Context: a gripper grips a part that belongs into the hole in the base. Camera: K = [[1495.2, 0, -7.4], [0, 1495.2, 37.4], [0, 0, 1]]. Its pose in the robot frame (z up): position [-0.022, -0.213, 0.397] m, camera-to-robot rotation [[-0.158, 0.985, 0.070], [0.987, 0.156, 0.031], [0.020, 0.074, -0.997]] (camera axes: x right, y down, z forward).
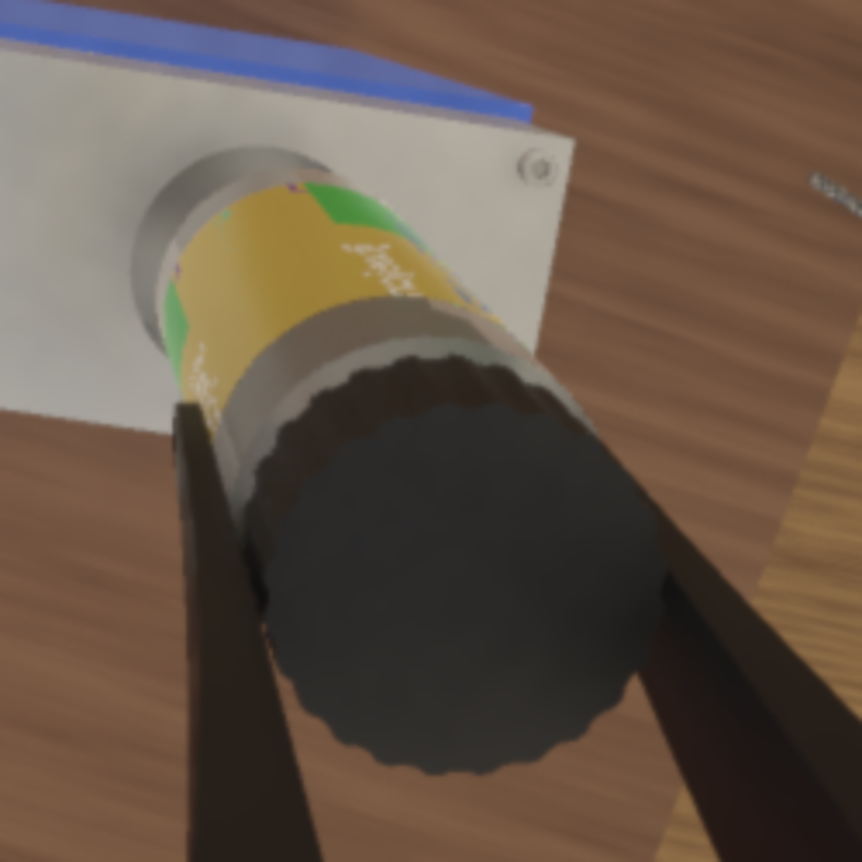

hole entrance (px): (255, 270)
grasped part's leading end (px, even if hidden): (288, 293)
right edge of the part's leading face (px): (407, 294)
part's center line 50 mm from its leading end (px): (372, 436)
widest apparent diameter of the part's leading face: 240 px
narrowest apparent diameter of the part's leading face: 226 px
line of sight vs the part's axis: 22 degrees
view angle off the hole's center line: 17 degrees
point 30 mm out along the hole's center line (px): (295, 317)
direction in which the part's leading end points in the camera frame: [0.00, -0.16, 0.99]
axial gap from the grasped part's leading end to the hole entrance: 25.4 mm

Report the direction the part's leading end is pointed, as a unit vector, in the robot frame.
[-0.09, 0.01, -1.00]

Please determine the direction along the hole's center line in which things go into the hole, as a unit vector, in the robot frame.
[0.00, 0.00, -1.00]

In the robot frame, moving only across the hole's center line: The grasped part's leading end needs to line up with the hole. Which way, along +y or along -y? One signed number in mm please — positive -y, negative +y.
-0.4

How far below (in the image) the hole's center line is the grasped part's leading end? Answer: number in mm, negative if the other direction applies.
-2.3

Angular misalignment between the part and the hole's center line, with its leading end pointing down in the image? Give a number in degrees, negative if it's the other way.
-5

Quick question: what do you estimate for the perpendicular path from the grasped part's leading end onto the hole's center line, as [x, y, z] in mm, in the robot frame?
[2.3, 0.4, 0.0]
